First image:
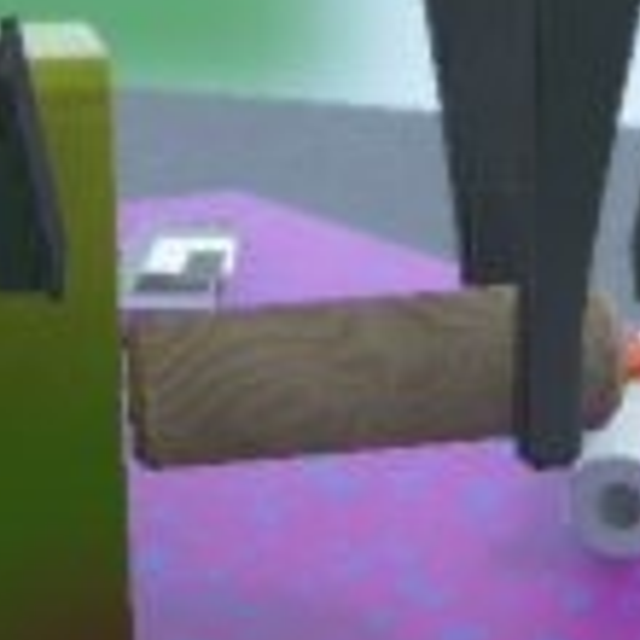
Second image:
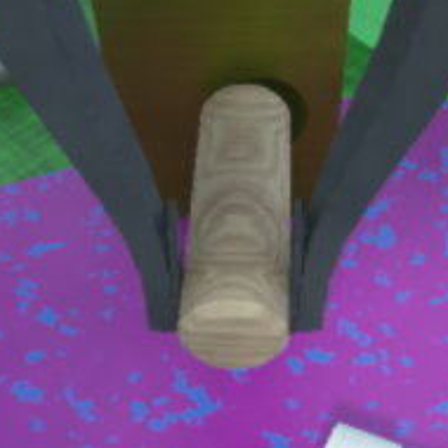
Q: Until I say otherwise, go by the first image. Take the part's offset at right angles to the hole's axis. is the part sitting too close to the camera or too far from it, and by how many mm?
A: too close to the camera, 4.0 mm
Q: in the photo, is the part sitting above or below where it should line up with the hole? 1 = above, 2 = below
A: 1
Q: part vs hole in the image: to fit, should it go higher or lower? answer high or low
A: low
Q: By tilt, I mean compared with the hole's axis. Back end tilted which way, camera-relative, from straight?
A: Toward the camera.
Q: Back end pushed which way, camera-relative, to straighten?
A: Away from the camera.
